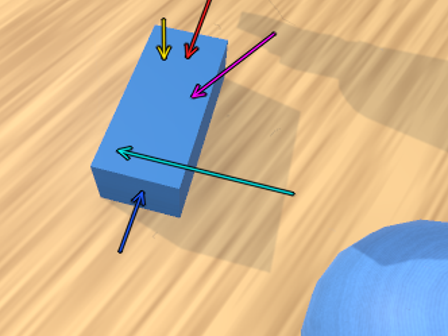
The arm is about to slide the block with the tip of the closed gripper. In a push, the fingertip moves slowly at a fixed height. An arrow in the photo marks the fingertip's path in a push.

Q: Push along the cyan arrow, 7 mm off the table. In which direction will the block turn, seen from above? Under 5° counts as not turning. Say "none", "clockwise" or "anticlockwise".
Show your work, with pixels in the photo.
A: The push goes from (292, 193) to (118, 150).
In the photo, it goes mostly left.
The center of mass is at (166, 115). Projected to the push's height, it's at (167, 123).
The push's line passes below the center of mass.
Pushing left, below the center of mass, turns it clockwise.
Answer: clockwise
